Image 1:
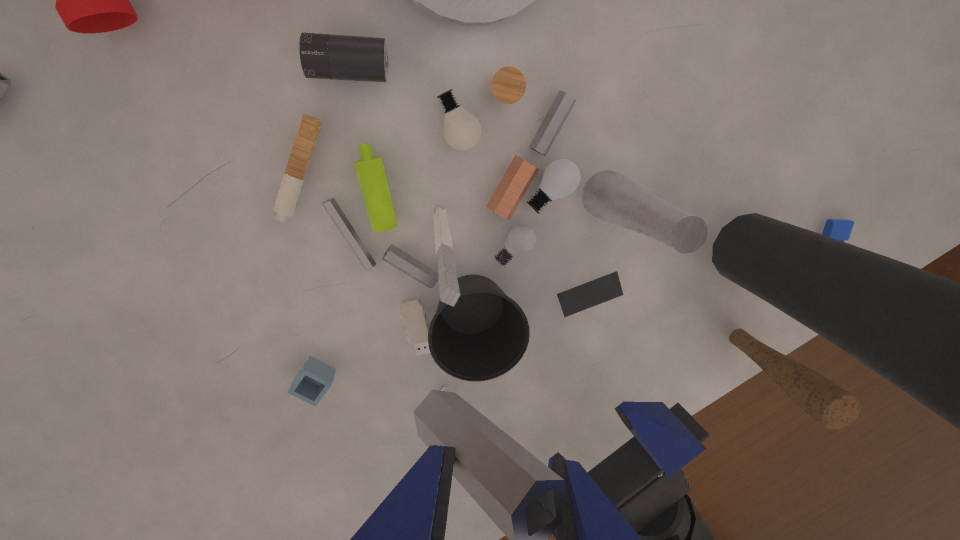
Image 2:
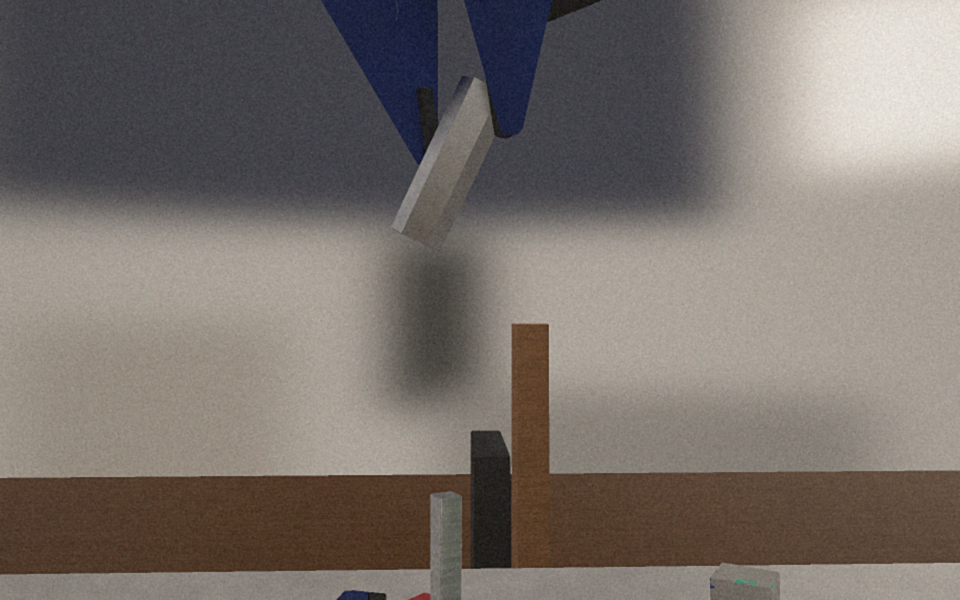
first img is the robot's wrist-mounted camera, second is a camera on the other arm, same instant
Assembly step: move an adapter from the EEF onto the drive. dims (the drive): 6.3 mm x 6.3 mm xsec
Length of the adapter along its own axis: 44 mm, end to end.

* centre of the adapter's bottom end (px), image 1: [436, 413]
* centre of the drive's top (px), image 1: [450, 297]
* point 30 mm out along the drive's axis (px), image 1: [454, 332]
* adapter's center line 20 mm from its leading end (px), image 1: [474, 449]
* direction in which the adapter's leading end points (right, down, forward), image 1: [-0.53, -0.14, 0.83]
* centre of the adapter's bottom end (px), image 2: [415, 239]
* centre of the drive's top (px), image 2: [445, 495]
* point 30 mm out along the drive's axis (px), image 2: [446, 380]
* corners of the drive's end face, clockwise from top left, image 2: [429, 494], [451, 491], [462, 496], [440, 499]
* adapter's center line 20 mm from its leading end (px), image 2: [447, 171]
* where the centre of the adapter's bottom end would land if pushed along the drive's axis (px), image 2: [414, 494]
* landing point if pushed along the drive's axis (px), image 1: [433, 307]
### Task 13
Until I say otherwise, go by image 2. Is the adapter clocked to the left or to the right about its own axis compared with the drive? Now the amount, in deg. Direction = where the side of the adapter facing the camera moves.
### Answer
34° right
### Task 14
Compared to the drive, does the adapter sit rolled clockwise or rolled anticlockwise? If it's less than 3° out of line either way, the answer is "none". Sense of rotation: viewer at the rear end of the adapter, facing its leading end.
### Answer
anticlockwise
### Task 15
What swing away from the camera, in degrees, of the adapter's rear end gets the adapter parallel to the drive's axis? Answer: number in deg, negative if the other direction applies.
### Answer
9
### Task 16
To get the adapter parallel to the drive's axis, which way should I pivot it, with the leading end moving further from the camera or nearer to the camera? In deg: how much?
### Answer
9° nearer
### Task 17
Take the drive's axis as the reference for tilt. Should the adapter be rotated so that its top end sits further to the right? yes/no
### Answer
no
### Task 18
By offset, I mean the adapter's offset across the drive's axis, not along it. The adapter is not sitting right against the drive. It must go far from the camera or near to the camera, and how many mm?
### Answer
Near to the camera, by 1.3 mm.
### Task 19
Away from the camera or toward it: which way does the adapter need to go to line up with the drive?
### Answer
toward
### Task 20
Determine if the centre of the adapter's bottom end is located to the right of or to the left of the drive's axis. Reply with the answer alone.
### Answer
left
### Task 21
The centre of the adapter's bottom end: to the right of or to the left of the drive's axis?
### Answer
left
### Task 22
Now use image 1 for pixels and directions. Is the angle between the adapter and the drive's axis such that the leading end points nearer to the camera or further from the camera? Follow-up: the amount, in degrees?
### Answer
8° further
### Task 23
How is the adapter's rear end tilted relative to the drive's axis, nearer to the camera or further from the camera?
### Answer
nearer
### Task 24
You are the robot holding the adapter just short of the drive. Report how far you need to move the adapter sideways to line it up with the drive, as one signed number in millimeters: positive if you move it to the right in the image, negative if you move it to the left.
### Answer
+7.4 mm
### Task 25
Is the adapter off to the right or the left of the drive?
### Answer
It's off to the left.
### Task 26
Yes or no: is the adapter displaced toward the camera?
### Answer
No
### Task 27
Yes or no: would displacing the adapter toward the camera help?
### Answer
Yes
